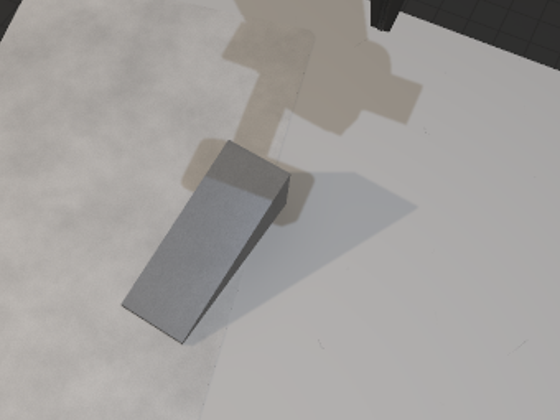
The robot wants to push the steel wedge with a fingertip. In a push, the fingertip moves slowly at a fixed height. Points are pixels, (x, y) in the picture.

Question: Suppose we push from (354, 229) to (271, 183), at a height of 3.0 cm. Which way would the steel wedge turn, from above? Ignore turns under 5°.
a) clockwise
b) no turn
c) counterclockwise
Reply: c
